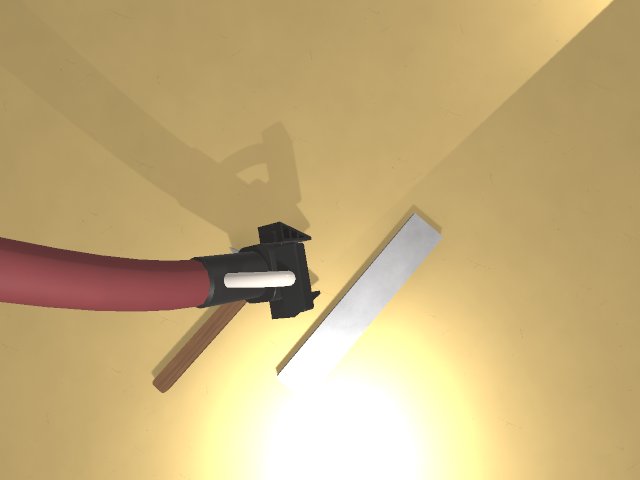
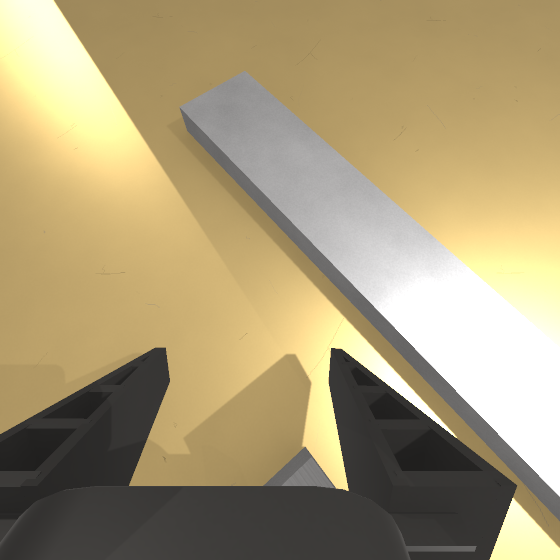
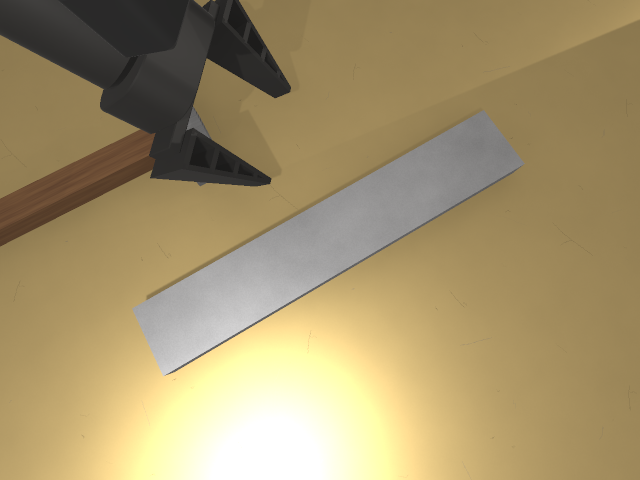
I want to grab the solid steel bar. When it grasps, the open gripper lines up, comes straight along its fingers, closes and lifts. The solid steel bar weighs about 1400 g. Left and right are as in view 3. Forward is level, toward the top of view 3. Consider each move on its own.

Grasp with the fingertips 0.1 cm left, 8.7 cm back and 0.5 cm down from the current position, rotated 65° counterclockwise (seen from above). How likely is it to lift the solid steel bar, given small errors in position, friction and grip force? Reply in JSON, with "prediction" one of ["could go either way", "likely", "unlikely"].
{"prediction": "unlikely"}

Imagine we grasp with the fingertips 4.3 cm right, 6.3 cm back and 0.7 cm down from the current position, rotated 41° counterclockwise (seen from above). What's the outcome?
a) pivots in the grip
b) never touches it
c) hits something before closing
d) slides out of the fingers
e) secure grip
e

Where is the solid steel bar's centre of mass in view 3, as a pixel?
(334, 236)

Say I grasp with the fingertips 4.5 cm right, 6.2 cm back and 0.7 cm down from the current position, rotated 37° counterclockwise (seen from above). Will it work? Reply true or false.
true

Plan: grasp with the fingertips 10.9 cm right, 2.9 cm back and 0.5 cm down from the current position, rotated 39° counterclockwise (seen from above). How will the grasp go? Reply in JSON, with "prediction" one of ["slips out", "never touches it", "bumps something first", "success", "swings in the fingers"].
{"prediction": "swings in the fingers"}

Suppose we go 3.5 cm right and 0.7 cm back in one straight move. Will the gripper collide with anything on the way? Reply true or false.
false

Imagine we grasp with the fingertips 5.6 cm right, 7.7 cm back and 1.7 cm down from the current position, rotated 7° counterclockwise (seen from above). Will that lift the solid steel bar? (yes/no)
no

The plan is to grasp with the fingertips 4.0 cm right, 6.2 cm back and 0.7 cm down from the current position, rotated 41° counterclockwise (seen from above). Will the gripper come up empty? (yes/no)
no

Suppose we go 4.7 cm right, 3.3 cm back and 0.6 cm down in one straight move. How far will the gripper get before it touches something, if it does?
About 3.0 cm

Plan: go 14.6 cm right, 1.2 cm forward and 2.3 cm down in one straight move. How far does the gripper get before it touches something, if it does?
About 5.7 cm

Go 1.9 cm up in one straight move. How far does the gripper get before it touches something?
All the way
